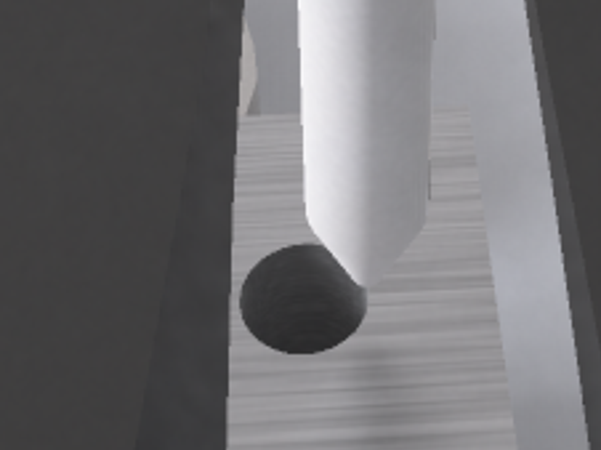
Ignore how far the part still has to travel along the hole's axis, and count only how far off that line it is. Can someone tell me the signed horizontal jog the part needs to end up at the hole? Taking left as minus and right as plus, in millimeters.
-6.0 mm
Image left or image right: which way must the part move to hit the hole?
Image left
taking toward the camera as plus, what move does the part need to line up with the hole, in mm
-3.1 mm
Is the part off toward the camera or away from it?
toward
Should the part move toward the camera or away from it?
away
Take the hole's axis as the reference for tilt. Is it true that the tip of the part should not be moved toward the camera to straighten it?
No
